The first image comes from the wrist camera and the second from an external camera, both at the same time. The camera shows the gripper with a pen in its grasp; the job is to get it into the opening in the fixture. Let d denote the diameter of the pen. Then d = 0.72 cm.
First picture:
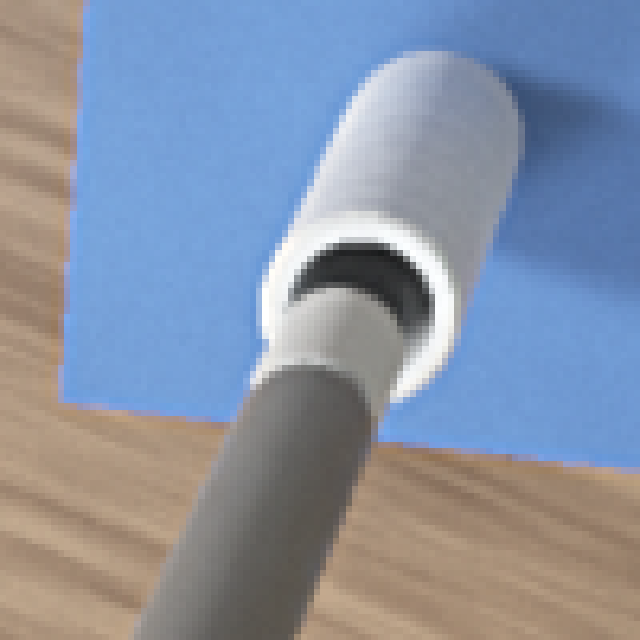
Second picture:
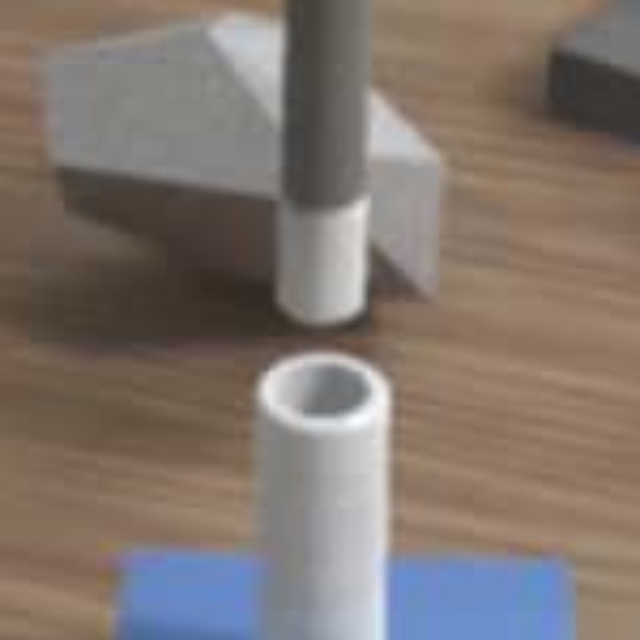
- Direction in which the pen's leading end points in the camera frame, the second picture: [-0.01, 0.85, 0.53]
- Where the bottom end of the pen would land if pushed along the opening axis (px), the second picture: (319, 399)
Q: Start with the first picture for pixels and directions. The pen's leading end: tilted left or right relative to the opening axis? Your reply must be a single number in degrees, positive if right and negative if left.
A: 0
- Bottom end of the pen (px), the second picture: (320, 309)
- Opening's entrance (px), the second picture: (321, 390)
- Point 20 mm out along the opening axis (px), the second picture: (322, 195)
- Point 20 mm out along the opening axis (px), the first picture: (308, 436)
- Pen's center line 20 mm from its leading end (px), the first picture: (277, 493)
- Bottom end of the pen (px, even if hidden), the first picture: (342, 345)
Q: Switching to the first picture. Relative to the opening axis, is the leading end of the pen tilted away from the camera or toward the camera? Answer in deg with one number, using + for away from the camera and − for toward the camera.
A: -3
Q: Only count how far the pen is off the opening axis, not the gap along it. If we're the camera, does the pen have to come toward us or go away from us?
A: away from us
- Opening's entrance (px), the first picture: (360, 312)
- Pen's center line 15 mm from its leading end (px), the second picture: (324, 154)
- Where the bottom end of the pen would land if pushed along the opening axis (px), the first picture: (365, 289)
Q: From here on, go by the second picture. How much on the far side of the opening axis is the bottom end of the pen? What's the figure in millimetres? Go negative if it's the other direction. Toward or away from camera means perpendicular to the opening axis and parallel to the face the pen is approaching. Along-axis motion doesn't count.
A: -1.3
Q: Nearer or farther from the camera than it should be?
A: nearer
